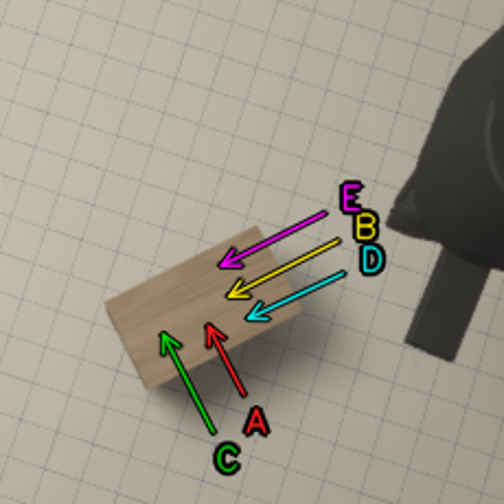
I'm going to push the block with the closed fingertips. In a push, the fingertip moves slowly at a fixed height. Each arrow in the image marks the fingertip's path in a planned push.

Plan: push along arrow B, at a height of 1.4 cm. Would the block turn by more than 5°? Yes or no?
No
